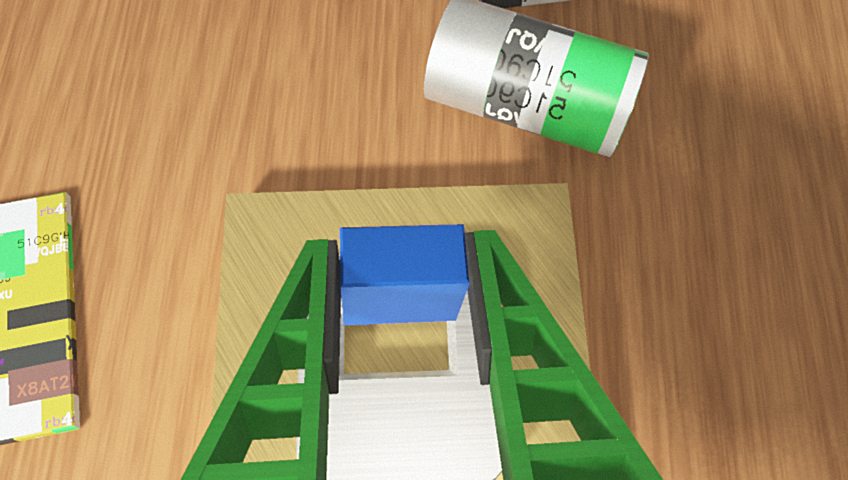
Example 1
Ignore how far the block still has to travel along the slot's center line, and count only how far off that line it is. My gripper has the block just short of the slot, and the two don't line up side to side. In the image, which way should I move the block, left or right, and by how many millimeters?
Left, 1.5 mm
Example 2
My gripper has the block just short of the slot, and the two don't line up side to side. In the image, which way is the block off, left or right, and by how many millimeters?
Right, 1.5 mm
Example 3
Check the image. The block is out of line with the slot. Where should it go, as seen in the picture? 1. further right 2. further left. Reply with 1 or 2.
2
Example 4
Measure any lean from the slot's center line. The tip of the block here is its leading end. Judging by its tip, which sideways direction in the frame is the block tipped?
Left
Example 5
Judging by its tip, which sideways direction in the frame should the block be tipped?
Right
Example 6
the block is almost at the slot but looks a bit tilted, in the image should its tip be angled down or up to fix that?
its tip should be angled up.
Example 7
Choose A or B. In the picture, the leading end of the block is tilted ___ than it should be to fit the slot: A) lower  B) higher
A
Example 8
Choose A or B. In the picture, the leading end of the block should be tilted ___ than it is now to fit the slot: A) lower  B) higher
B
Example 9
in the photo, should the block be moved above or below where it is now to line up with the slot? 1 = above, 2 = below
2
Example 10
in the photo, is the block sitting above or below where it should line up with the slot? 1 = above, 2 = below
1
